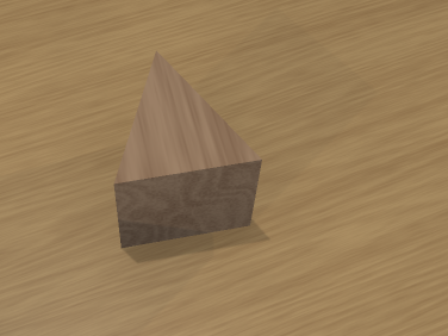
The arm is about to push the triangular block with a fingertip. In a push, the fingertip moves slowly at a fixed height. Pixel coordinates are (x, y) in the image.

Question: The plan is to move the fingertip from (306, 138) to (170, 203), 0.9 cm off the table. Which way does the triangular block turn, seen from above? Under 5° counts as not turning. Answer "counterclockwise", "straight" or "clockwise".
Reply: clockwise
